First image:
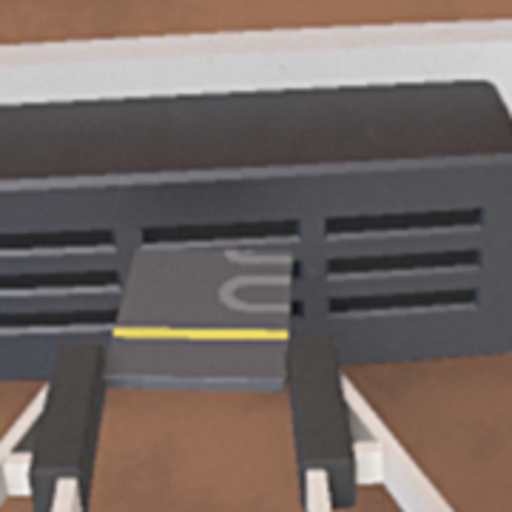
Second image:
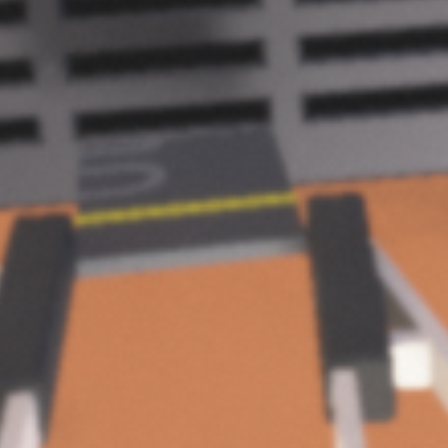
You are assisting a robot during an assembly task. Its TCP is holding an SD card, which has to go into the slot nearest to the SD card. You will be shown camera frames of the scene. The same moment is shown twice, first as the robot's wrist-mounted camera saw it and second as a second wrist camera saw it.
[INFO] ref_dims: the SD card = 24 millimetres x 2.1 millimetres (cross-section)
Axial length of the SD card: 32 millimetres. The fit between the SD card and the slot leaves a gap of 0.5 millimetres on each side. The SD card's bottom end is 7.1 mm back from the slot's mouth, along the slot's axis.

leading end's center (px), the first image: x=214, y=254
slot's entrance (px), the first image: x=219, y=234
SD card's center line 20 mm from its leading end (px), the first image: x=201, y=331
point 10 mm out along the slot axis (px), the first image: x=220, y=269
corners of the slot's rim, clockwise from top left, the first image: x=141, y=230, x=297, y=222, x=298, y=238, x=142, y=246
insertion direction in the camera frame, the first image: [-0.06, -0.45, 0.89]
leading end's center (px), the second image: x=177, y=144
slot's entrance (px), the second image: x=171, y=119
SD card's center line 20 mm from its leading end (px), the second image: x=186, y=209
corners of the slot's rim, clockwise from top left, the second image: x=73, y=115, x=267, y=100, x=268, y=122, x=76, y=137
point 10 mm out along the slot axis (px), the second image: x=168, y=146
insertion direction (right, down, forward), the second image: [-0.04, -0.21, 0.98]
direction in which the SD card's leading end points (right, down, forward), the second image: [-0.13, -0.22, 0.97]
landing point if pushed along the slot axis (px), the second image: x=179, y=124
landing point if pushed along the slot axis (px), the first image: x=213, y=230
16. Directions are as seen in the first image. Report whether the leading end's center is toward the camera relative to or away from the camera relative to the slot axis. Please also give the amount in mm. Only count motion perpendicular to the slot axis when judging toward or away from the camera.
1 mm toward
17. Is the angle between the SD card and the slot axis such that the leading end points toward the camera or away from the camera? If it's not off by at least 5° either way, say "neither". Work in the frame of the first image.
neither
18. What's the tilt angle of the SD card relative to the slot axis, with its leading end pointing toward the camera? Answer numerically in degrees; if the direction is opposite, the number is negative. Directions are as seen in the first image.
-0.8
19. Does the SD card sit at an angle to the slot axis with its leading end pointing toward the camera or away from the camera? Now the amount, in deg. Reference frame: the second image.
0.0°
